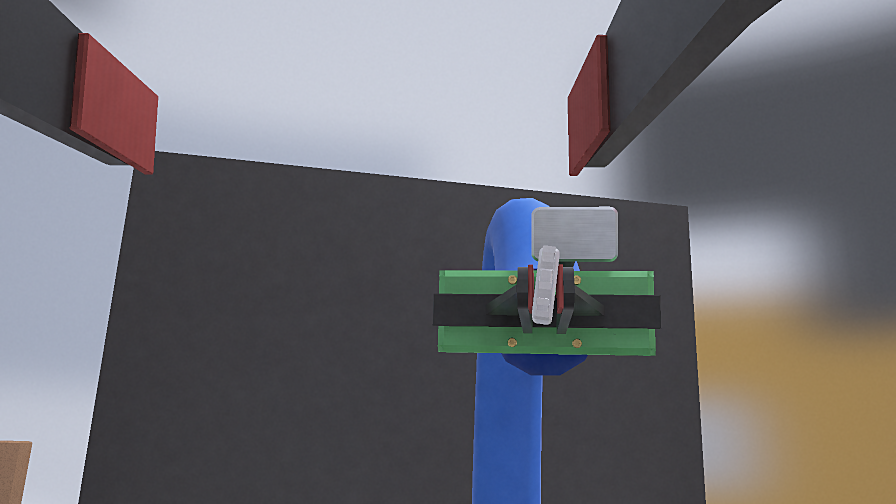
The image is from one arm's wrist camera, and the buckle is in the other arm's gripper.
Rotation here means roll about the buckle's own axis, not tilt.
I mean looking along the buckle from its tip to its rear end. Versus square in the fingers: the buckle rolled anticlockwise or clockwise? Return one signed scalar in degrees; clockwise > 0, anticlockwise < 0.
7
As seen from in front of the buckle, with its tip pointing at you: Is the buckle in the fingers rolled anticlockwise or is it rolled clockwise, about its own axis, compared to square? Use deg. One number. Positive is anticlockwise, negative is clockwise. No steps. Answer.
-7
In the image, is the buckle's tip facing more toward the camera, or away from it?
toward
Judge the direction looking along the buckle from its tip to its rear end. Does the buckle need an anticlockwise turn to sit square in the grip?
yes
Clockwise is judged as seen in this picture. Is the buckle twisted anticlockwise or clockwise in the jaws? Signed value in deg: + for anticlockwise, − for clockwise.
-7
